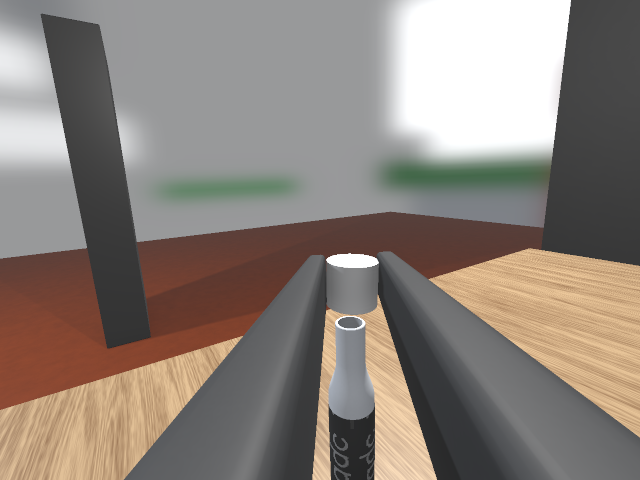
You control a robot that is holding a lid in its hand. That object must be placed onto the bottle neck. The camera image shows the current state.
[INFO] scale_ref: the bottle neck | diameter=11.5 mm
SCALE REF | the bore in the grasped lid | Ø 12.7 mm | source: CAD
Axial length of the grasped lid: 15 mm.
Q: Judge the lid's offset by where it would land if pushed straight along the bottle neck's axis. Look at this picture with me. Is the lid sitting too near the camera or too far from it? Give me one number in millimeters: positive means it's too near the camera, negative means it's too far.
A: +13 mm
